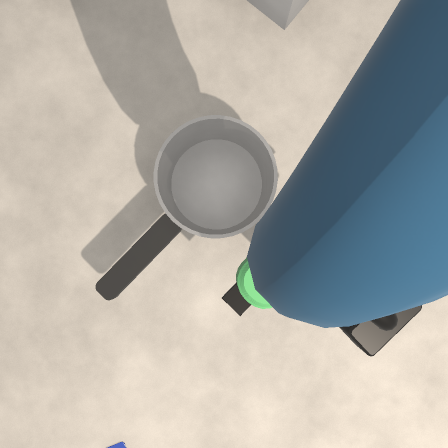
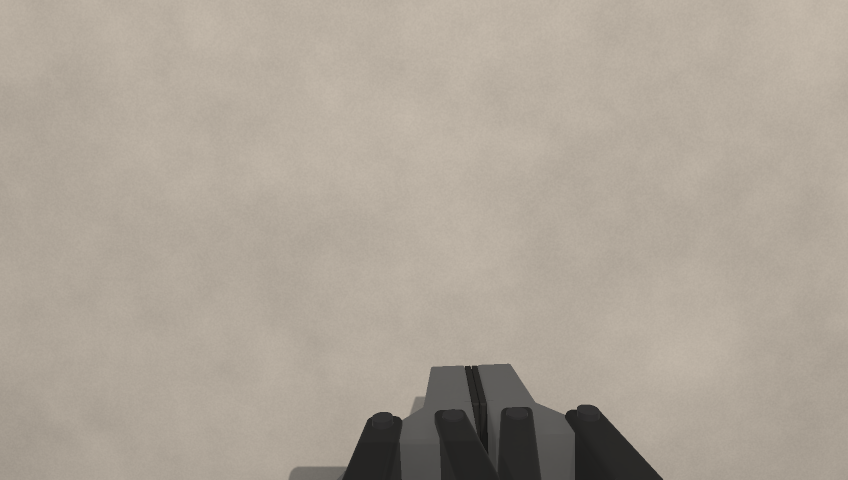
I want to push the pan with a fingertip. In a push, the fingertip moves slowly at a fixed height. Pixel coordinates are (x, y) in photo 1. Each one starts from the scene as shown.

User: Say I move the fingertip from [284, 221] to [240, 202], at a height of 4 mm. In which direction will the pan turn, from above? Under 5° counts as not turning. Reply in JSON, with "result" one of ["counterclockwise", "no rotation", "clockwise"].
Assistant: {"result": "no rotation"}

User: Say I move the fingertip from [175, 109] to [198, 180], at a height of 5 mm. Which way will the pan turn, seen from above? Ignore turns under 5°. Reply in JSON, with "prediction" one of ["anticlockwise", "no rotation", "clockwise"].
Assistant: {"prediction": "anticlockwise"}

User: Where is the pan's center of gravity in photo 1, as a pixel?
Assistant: [211, 186]

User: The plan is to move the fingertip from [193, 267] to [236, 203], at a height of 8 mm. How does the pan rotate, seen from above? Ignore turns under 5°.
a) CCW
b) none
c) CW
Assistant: a

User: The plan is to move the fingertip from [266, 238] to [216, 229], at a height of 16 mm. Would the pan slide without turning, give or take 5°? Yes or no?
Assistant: No

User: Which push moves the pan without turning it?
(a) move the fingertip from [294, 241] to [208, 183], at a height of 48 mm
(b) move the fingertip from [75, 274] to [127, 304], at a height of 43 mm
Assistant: (a)

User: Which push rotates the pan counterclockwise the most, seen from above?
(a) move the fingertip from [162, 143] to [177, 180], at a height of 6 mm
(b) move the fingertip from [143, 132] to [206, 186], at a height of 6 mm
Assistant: (a)
